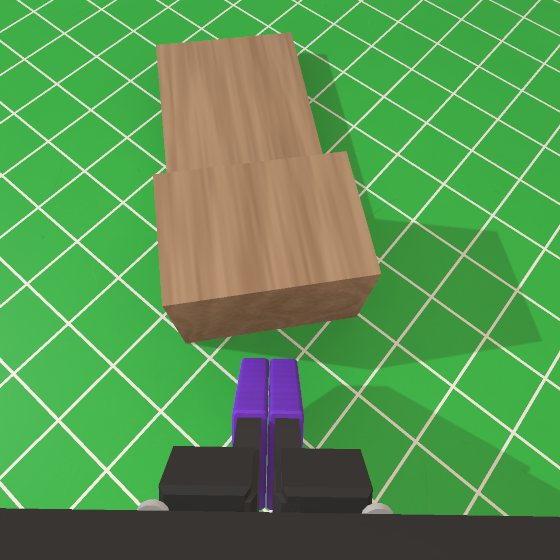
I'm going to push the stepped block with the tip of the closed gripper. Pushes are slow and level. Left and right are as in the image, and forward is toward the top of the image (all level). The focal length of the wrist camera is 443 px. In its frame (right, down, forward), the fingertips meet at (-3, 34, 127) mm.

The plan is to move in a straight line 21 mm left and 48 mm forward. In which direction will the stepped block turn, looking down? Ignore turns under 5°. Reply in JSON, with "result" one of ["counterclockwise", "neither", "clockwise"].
{"result": "clockwise"}

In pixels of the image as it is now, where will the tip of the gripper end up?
(205, 248)
